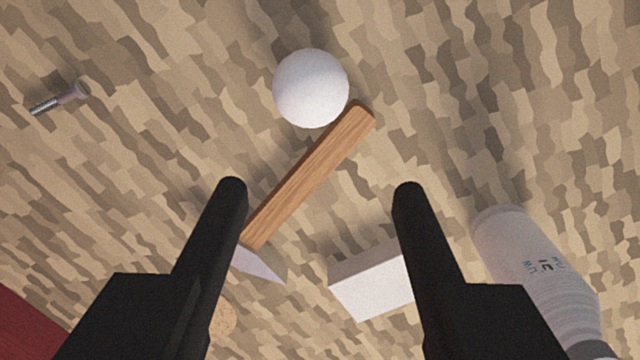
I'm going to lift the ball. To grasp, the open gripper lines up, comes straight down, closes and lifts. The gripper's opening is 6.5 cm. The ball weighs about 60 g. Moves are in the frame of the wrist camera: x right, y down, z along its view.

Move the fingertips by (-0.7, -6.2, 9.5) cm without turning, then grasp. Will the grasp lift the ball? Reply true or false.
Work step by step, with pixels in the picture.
Open fingertips: (265, 103) and (355, 106)
Their height above the table: 4.5 cm
Way in: clear.
The fingers overlap it by 1.3 cm from their tips.
They meet a corner or a slope.
That's too steep for friction to hold.
Answer: false
